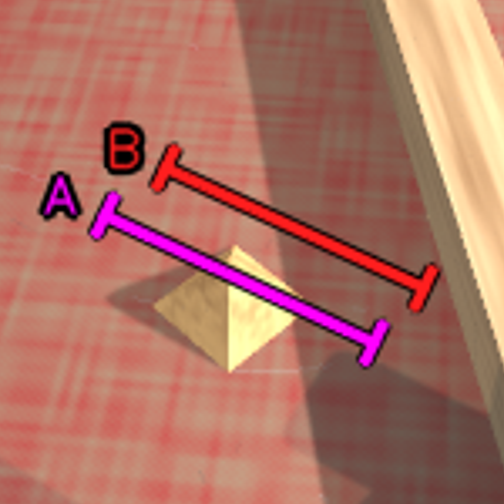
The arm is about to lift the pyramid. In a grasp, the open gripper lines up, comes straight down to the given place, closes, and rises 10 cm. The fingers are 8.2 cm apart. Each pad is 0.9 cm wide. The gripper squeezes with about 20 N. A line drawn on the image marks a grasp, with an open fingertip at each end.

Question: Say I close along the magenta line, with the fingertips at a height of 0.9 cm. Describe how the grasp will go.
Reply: It slips out of the fingers as they lift.
